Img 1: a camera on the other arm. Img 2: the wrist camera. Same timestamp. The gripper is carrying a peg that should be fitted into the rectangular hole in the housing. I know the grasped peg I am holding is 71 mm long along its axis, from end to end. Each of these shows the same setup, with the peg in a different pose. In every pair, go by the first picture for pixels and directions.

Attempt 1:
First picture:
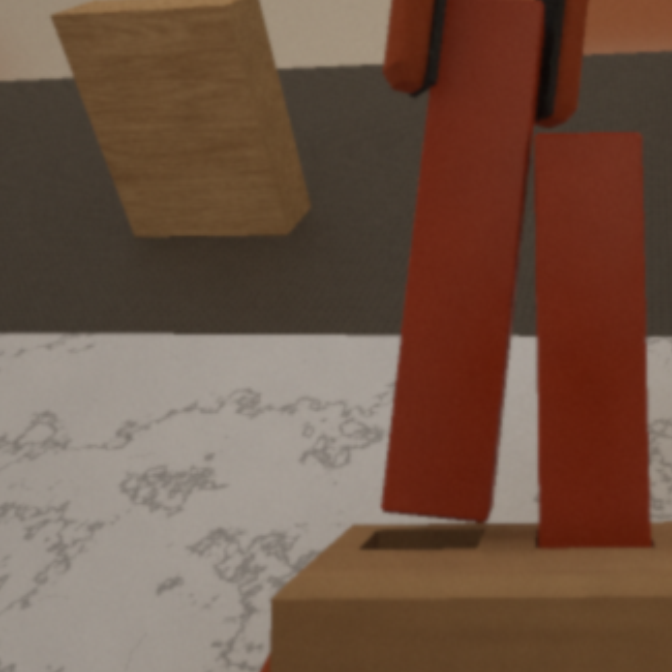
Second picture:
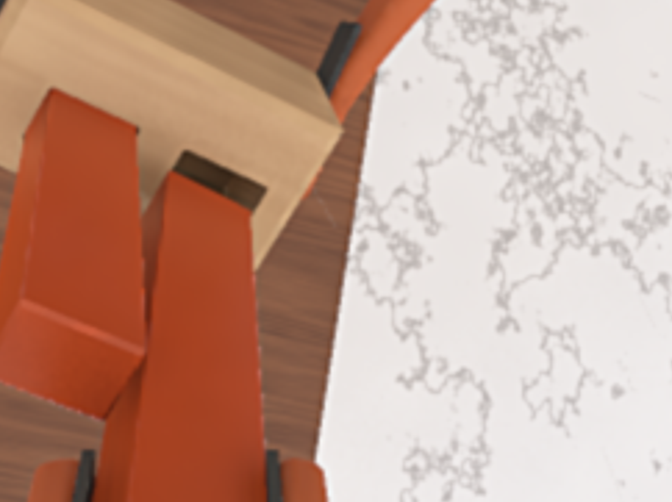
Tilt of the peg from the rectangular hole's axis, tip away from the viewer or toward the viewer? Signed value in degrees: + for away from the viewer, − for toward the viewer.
1
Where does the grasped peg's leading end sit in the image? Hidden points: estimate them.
[438, 510]
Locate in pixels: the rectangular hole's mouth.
[424, 538]
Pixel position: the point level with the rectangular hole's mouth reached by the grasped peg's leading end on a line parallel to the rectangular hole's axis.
[438, 534]

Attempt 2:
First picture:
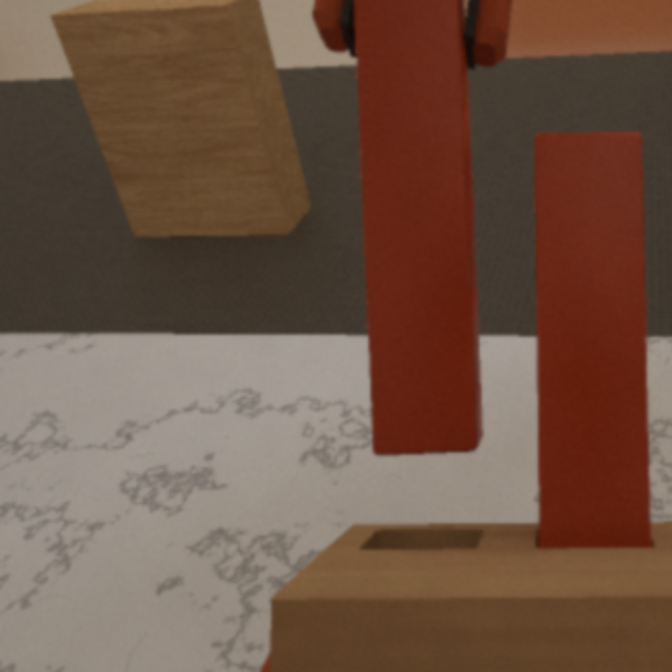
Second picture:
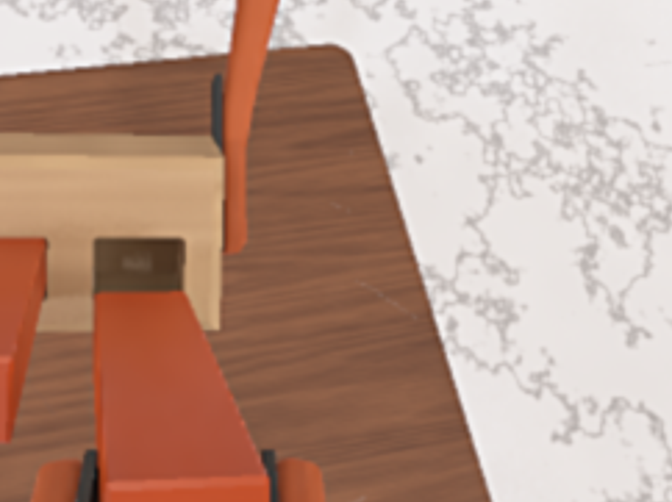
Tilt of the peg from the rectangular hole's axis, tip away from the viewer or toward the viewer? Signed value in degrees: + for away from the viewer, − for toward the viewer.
3
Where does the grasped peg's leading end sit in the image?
[430, 447]
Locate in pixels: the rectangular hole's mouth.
[424, 538]
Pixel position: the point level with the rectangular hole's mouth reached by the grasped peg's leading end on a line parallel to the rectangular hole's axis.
[430, 529]

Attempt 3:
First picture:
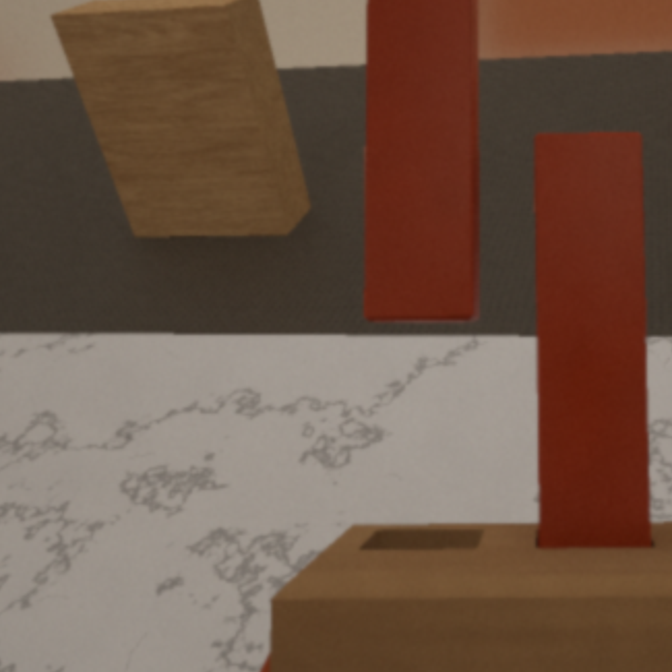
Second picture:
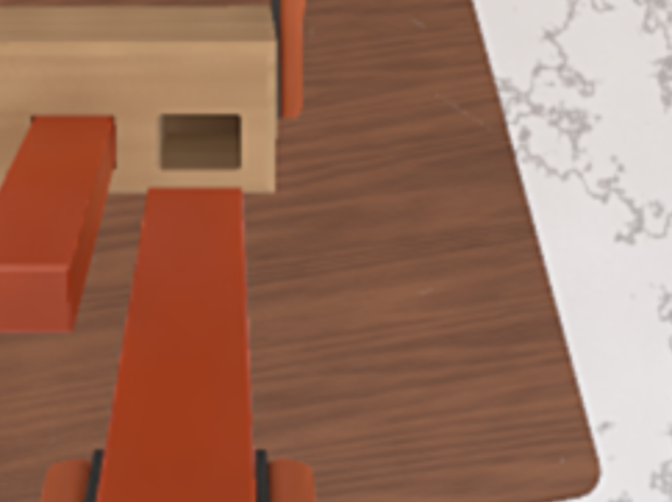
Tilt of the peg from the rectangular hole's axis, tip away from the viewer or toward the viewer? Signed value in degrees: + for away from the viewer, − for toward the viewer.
0
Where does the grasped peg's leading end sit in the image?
[424, 321]
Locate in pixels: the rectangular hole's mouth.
[424, 538]
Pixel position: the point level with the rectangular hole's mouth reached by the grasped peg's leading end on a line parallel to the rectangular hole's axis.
[424, 538]

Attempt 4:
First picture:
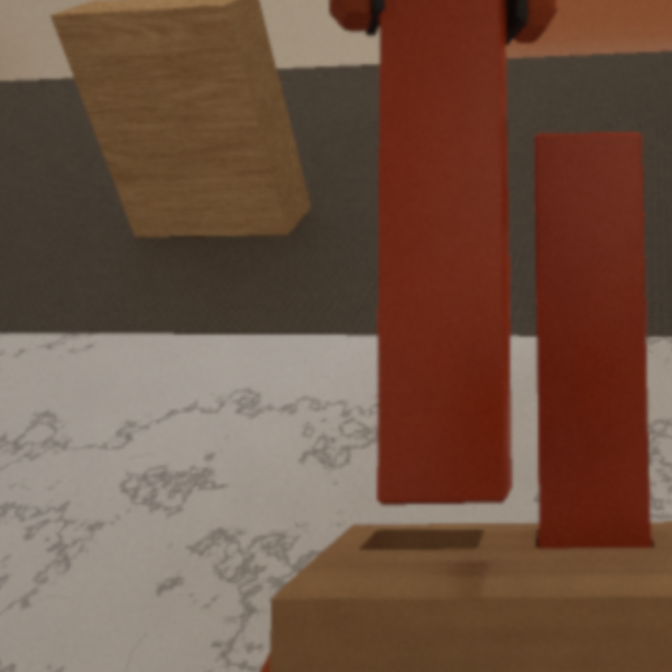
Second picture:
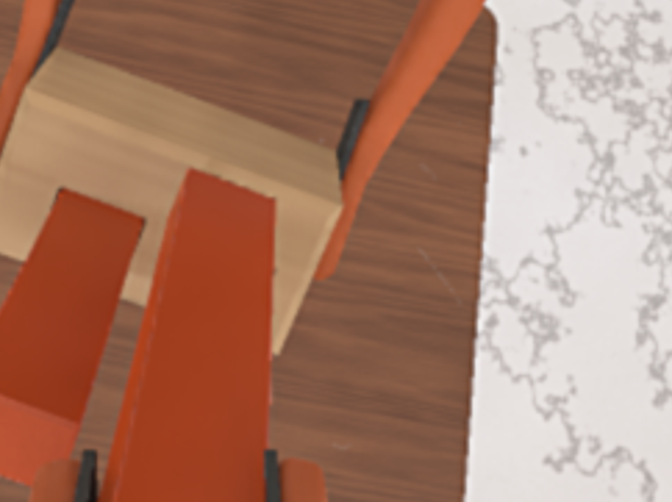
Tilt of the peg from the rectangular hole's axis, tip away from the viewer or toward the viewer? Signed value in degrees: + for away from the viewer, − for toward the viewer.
-3
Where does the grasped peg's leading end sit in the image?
[447, 498]
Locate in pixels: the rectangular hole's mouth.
[424, 538]
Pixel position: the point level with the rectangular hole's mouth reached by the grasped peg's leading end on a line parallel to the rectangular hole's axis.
[448, 572]

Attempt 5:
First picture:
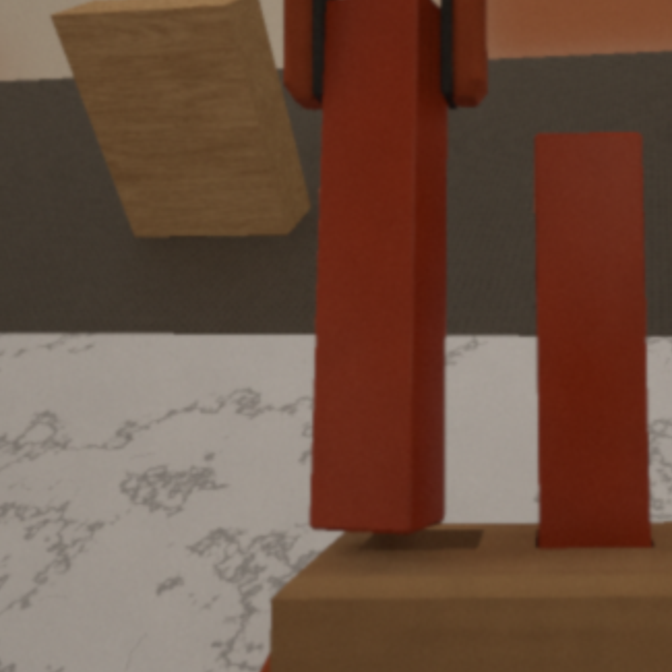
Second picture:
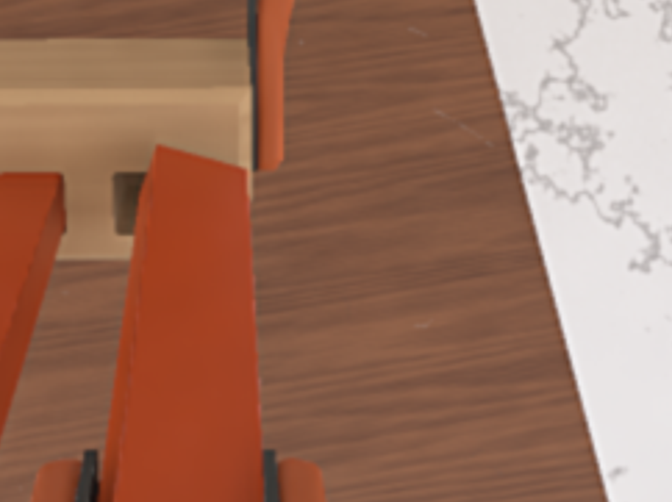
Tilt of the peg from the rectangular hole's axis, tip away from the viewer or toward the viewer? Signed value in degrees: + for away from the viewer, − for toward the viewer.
-4
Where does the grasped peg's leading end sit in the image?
[378, 526]
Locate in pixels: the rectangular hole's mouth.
[424, 538]
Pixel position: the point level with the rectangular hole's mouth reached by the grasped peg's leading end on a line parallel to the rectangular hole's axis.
[378, 549]
